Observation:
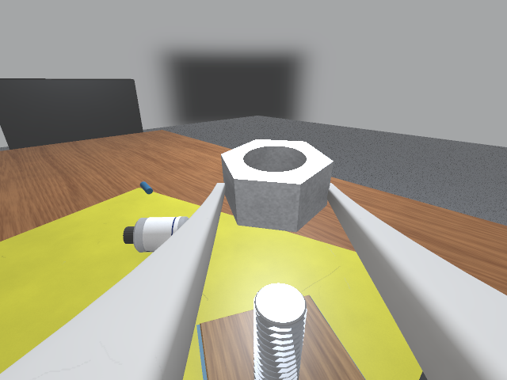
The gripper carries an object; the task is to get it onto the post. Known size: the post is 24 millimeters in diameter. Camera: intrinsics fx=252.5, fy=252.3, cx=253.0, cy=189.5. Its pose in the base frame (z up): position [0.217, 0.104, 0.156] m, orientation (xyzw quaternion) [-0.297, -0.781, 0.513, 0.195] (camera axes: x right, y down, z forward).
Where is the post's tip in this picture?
(280, 301)
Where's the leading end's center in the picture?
(273, 200)
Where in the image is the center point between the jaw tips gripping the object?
(274, 186)
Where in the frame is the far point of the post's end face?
(280, 283)
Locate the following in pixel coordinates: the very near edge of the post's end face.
(279, 322)
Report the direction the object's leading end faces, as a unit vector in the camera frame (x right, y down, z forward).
[0.03, 0.85, 0.52]
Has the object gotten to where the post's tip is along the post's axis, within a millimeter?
No
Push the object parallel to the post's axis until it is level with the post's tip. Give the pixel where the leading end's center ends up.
(271, 276)
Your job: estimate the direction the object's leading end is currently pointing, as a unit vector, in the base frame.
[-0.11, -0.09, -0.99]
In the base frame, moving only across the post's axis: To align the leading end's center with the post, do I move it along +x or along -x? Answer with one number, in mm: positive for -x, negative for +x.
-7.9
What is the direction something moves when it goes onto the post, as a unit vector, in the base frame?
[0.00, 0.00, -1.00]
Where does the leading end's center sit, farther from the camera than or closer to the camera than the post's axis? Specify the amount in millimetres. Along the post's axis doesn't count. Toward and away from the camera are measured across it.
Farther, 14.9 mm
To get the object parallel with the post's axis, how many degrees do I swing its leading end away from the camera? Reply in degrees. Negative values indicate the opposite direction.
-8.1
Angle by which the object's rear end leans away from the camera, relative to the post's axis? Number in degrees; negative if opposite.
-8.1
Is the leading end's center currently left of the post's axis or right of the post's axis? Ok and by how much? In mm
Left, 4.8 mm
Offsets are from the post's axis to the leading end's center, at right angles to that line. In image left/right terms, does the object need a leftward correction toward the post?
No
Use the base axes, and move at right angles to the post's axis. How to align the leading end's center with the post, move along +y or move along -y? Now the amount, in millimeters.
+y, 13.5 mm
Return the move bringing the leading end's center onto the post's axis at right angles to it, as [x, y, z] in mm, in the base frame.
[7.9, 13.5, 0.0]
